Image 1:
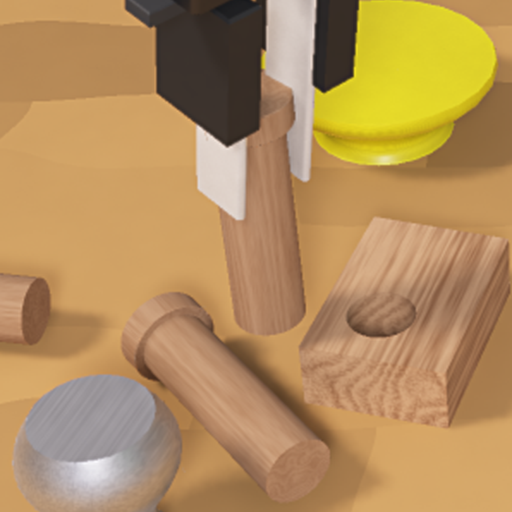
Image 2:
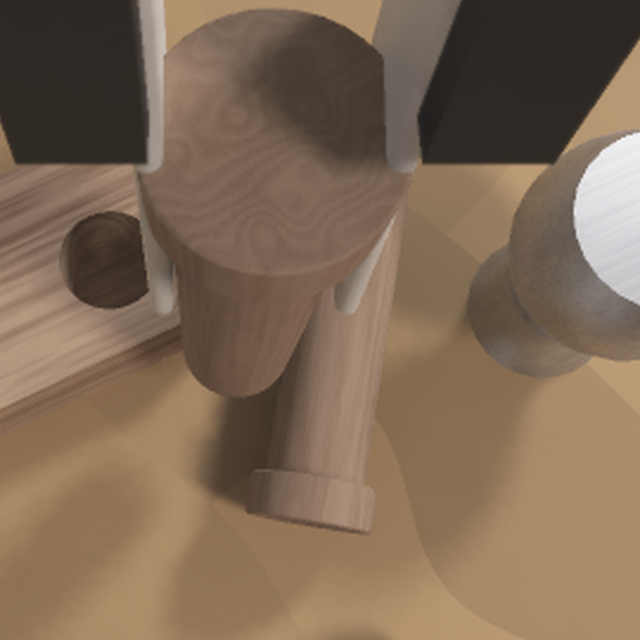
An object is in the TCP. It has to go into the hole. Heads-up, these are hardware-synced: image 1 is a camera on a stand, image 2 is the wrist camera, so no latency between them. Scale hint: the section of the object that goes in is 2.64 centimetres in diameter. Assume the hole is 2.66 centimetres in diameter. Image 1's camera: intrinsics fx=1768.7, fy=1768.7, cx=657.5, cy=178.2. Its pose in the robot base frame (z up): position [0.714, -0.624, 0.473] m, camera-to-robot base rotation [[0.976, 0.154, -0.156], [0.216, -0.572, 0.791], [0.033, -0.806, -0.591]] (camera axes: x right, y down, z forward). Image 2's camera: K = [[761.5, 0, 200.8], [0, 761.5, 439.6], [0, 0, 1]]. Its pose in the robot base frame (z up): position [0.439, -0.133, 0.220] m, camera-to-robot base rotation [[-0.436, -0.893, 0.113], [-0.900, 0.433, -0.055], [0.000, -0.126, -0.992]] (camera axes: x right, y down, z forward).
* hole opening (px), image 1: (381, 314)
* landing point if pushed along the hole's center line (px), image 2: (234, 352)
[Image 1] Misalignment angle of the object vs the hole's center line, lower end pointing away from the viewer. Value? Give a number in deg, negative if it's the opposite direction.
0
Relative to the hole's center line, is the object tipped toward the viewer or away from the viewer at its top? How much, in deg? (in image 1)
0 degrees
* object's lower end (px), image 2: (236, 344)
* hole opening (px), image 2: (109, 259)
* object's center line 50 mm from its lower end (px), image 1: (256, 205)
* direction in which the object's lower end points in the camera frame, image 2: [0.00, 0.13, 0.99]
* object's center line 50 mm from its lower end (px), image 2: (249, 275)
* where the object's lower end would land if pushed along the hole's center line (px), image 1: (272, 329)
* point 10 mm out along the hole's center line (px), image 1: (379, 294)
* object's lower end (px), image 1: (270, 312)
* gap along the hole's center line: 8.6 mm
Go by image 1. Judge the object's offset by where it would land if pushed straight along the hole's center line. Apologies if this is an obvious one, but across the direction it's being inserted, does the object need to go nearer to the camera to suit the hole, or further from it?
further
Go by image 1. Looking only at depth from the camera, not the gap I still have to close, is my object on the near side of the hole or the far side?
It's on the near side.
